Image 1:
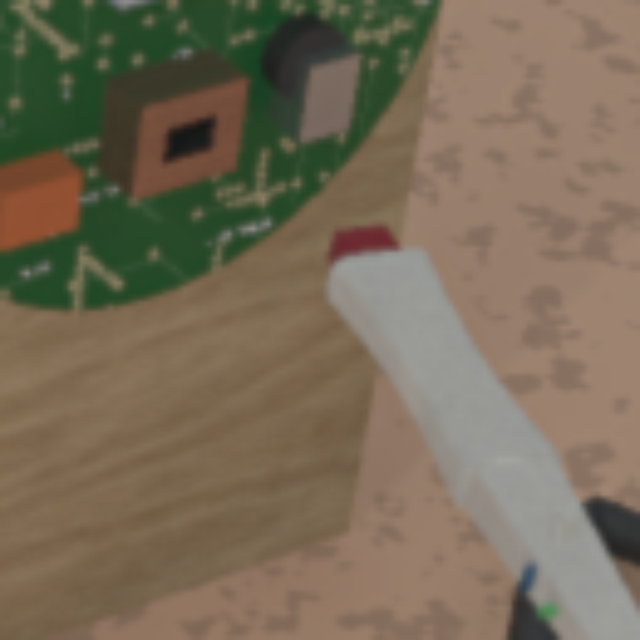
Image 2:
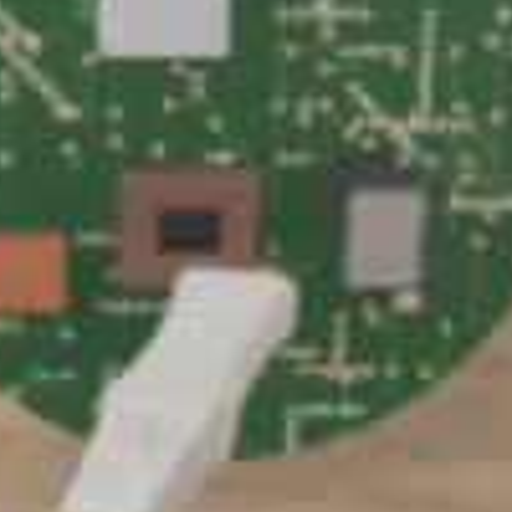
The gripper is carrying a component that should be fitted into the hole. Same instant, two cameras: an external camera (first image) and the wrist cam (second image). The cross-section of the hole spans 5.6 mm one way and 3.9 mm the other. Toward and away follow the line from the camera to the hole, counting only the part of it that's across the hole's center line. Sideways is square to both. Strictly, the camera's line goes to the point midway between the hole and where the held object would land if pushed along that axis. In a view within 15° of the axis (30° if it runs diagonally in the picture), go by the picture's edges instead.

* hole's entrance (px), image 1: [189, 139]
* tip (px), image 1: [355, 240]
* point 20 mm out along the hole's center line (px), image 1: [319, 247]
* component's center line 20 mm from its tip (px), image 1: [446, 384]
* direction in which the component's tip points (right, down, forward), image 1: [-0.25, -0.69, 0.67]
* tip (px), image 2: [246, 284]
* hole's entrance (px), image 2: [188, 230]
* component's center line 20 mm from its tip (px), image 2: [199, 366]
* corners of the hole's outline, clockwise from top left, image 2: [156, 207], [222, 207], [220, 253], [154, 252]
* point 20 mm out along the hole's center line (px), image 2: [200, 281]
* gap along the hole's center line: 20 mm
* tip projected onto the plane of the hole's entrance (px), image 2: [230, 231]
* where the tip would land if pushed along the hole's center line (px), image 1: [221, 130]
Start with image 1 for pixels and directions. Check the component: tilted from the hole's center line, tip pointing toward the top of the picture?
yes
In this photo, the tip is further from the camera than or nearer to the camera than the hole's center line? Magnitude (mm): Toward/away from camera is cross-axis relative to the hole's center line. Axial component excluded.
3 mm further
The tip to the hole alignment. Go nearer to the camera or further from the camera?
nearer
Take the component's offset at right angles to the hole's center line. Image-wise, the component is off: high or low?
High
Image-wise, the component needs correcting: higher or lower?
Lower
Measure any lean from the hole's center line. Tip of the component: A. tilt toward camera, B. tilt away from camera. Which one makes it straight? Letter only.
A
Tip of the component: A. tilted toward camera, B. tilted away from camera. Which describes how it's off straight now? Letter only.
B
